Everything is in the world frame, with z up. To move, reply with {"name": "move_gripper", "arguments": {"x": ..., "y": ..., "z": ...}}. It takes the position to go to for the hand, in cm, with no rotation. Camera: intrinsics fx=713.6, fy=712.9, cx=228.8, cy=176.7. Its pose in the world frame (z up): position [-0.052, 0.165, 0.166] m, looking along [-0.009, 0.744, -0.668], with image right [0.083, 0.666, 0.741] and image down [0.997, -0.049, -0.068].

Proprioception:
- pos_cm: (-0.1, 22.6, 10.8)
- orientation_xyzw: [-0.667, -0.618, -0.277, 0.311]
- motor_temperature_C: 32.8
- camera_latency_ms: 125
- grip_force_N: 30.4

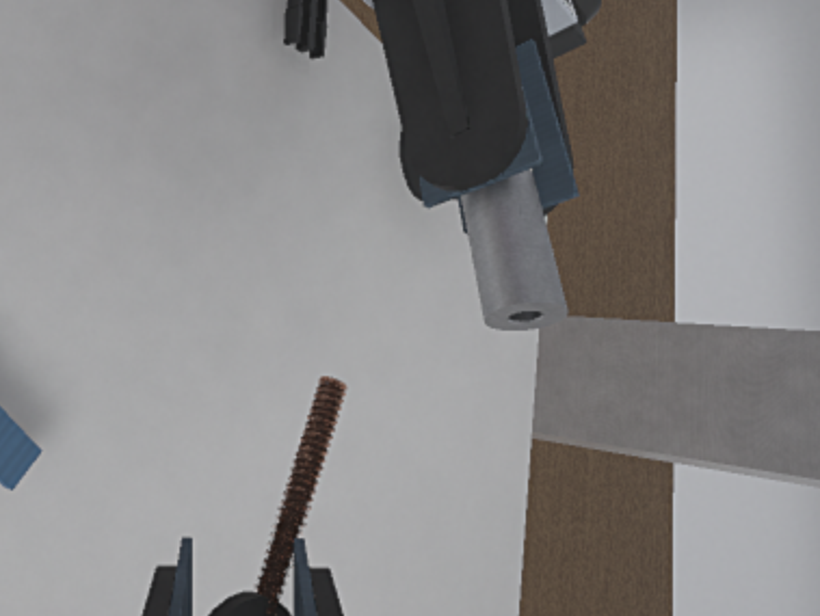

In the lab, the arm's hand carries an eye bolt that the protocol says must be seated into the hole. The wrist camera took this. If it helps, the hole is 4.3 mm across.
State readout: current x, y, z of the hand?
(-0.1, 22.6, 10.8)
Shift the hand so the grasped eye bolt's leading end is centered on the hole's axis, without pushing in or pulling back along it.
{"name": "move_gripper", "arguments": {"x": 0.0, "y": 24.2, "z": 12.9}}
